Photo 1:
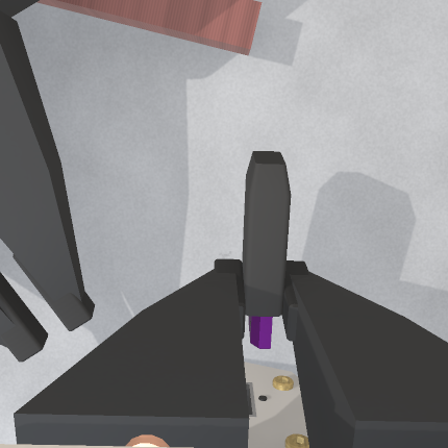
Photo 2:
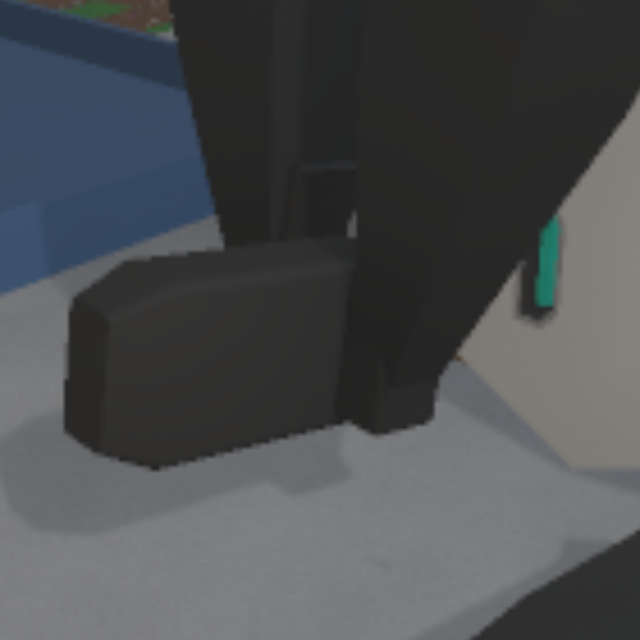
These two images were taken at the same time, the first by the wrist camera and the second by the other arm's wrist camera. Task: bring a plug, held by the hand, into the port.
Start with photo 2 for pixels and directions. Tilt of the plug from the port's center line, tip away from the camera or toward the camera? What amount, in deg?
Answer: 6 degrees away
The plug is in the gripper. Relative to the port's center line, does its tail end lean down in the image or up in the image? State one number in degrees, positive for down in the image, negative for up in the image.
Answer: -8
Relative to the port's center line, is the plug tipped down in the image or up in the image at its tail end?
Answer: up
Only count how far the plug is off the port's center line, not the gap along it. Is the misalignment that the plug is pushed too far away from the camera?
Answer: Yes
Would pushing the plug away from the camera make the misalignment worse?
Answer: Yes
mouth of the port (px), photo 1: (240, 398)
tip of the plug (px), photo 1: (258, 332)
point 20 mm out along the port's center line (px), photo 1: (244, 316)
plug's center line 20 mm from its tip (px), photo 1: (263, 255)
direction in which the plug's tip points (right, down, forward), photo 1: [-0.03, 0.95, 0.31]
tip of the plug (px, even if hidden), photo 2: (419, 314)
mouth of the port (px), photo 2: (539, 261)
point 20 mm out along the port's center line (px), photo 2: (411, 310)
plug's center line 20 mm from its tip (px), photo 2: (278, 340)
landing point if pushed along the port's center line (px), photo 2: (512, 278)
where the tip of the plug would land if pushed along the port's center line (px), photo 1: (255, 391)
